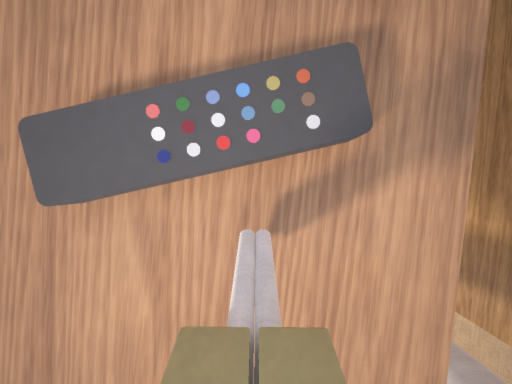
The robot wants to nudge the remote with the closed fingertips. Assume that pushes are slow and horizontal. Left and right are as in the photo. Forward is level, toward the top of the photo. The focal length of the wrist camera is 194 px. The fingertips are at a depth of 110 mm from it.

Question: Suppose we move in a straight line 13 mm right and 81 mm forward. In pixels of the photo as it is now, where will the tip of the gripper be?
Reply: (278, 99)

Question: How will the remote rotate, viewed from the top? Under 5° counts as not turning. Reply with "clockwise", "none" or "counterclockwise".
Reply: counterclockwise

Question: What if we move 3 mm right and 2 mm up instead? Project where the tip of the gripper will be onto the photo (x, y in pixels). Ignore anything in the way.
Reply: (261, 245)

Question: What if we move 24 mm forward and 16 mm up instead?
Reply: (254, 205)
